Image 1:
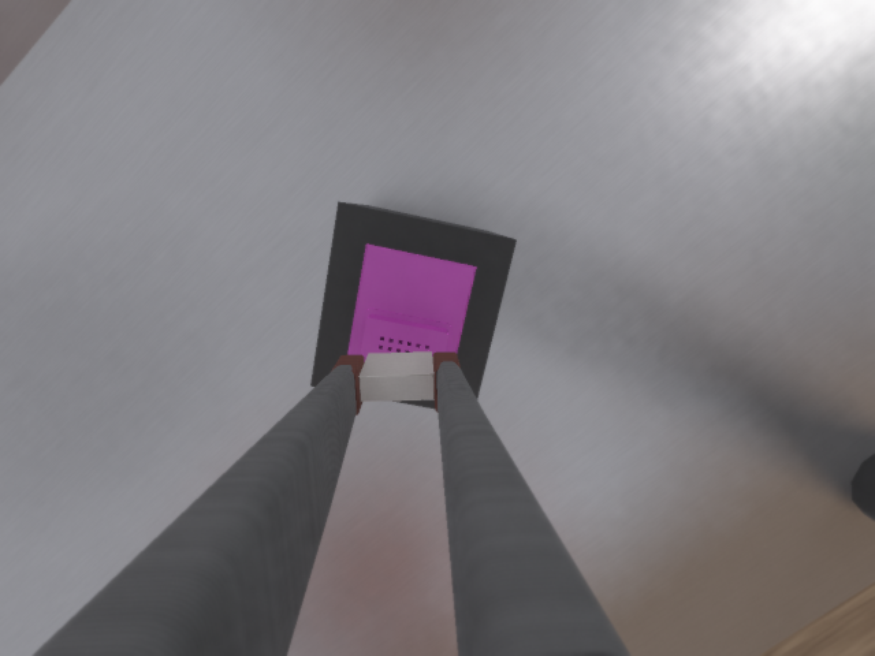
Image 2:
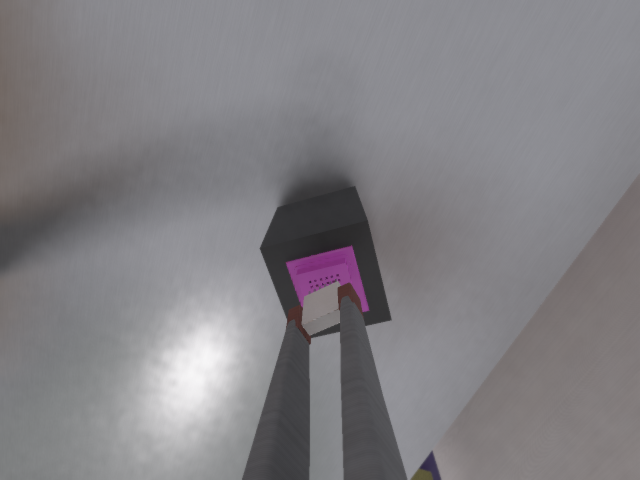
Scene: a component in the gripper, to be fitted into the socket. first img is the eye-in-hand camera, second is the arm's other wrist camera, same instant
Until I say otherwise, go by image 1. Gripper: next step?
Tilt the component's back end 2° away from the viewer, pivoting on its leading end. Turn it 13° clockwise, as seen from its back end. Move the component 1.2 mm toward the viewer. Then guide it straight in.
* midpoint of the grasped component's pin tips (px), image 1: (401, 358)
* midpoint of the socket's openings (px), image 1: (403, 347)
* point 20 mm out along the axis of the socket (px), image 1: (400, 364)
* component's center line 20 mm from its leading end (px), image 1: (398, 375)
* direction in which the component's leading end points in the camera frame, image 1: [-0.04, -0.21, 0.98]
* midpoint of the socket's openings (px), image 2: (324, 281)
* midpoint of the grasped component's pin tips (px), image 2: (324, 287)
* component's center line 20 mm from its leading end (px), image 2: (324, 308)
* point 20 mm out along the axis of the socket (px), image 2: (324, 299)
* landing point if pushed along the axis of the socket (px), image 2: (324, 279)
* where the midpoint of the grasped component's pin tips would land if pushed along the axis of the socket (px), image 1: (402, 350)
